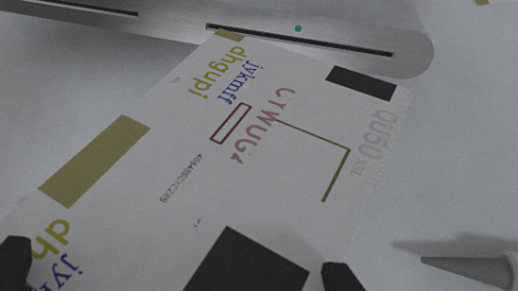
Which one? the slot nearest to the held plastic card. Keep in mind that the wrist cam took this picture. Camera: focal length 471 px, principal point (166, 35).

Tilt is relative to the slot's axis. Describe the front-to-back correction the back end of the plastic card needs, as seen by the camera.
Leaning toward the camera

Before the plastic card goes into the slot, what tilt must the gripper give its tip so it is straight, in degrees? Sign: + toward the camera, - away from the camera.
-6°

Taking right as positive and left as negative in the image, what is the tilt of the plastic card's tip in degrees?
19°

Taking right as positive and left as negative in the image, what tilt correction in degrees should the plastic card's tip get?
-19°

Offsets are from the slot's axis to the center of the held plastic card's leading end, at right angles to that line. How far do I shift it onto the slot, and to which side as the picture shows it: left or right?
3 mm to the left

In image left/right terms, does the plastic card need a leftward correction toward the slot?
Yes

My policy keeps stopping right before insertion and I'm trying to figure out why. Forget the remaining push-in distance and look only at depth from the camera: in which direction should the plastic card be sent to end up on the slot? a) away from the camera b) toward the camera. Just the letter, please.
a
